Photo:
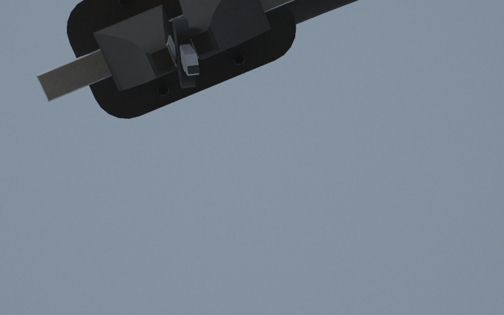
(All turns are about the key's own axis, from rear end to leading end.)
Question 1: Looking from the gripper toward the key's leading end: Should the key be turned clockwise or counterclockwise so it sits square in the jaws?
Clockwise
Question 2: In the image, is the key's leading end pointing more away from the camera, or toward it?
Toward
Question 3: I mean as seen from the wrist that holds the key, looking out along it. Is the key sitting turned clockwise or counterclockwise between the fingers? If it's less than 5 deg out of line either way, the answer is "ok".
Counterclockwise
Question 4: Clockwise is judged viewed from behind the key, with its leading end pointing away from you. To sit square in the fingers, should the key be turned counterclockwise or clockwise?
Clockwise
